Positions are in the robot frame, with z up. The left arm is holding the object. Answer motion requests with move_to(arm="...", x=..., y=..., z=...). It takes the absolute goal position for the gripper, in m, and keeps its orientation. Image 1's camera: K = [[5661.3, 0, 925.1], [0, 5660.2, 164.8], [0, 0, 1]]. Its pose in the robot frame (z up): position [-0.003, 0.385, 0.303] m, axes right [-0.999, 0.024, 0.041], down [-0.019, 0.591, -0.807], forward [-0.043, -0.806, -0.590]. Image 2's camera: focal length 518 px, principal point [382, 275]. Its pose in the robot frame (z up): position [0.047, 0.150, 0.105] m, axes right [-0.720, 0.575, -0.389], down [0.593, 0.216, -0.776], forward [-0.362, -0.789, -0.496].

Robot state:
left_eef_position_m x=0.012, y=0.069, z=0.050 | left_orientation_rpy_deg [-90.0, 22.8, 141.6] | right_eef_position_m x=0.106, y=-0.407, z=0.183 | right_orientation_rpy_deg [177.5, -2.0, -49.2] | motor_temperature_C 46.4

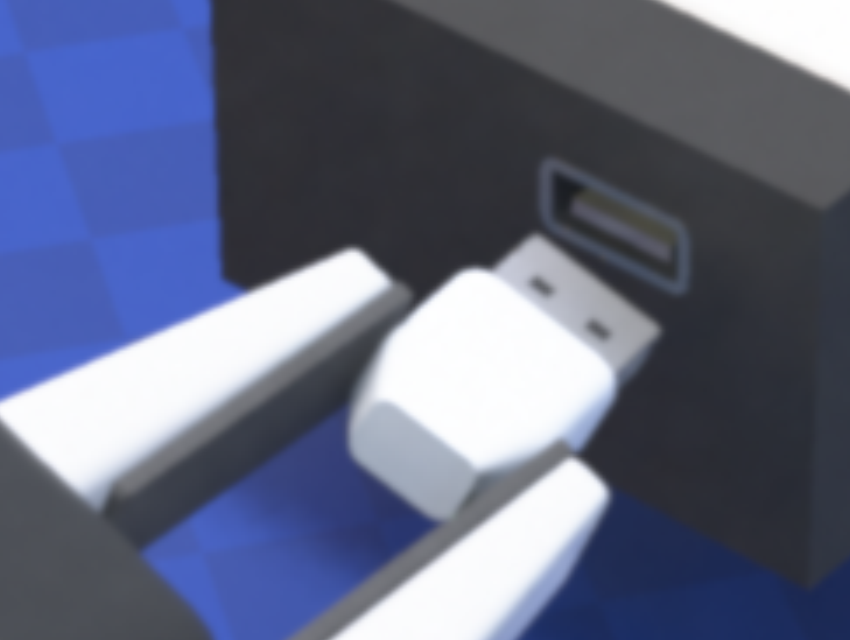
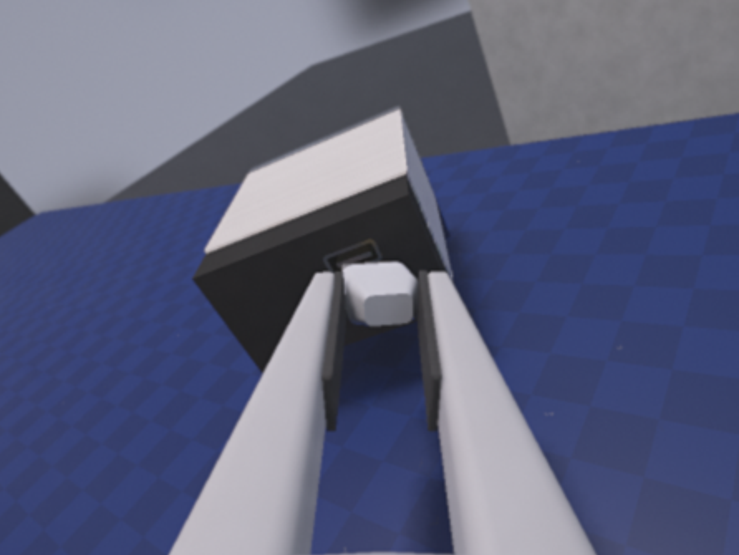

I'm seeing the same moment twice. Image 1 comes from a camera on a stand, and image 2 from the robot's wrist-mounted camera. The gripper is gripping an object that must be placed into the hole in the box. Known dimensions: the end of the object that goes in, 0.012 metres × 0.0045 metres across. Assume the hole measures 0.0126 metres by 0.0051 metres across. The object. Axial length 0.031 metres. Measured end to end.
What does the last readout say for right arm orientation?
[177.5, -2.0, -49.2]
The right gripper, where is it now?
x=0.106, y=-0.407, z=0.183
